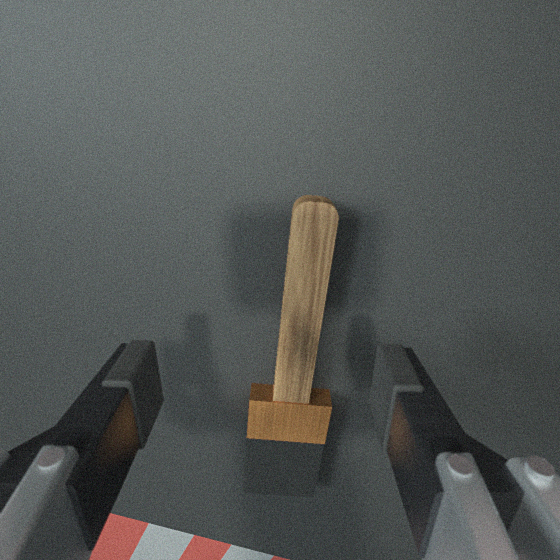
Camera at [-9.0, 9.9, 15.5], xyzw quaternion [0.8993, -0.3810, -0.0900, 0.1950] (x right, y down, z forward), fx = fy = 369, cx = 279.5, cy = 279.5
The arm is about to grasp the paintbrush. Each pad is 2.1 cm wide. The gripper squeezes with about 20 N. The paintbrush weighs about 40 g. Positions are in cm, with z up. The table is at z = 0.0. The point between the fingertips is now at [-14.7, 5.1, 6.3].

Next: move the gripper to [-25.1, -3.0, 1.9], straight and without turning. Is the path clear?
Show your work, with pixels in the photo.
Path of the gripper's tip: [266, 373] to [249, 508]
Height above the table: 6.3 cm to 1.9 cm
Nothing is in the way.
Answer: Yes

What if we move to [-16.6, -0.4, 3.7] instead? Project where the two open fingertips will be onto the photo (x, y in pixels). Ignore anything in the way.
[256, 430] and [408, 433]

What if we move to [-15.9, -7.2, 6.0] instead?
[383, 548] and [540, 551]
